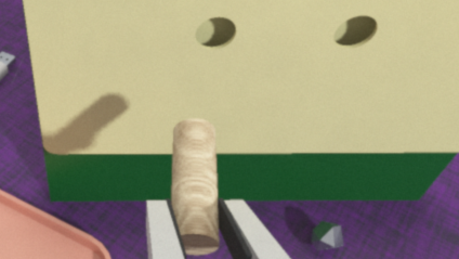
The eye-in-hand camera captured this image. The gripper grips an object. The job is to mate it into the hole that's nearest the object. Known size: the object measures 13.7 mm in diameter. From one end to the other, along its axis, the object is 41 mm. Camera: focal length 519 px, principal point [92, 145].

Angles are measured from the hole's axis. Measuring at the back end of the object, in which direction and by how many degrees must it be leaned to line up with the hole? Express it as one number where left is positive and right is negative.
-7°
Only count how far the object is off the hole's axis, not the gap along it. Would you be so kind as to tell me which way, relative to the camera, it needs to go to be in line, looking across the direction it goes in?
Toward the camera
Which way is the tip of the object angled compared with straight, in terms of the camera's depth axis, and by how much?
Toward the camera, 2°
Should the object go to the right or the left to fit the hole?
It should go to the right.
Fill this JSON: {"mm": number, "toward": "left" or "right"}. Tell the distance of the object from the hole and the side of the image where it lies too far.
{"mm": 13.6, "toward": "left"}
